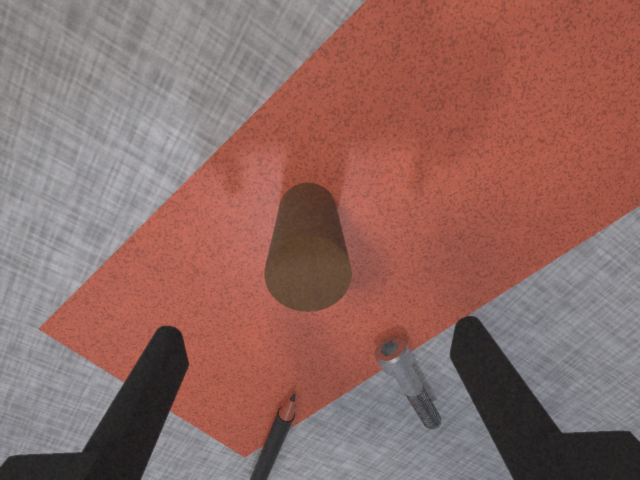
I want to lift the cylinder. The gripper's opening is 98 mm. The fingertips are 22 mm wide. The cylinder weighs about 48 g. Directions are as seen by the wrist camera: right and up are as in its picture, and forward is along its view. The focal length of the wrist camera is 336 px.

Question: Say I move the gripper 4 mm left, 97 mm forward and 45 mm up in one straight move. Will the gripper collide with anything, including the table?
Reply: Yes
